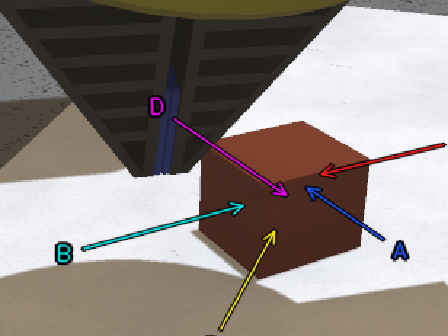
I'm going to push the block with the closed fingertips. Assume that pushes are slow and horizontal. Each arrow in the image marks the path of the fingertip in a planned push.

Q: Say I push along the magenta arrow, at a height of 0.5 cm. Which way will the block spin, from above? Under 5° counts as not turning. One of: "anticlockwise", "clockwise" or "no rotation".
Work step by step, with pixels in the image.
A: The push goes from (173, 118) to (285, 194).
In the image, it goes mostly right.
The center of mass is at (282, 195). Projected to the push's height, it's at (280, 217).
The push's line passes above the center of mass.
Pushing right, above the center of mass, turns it clockwise.
Answer: clockwise
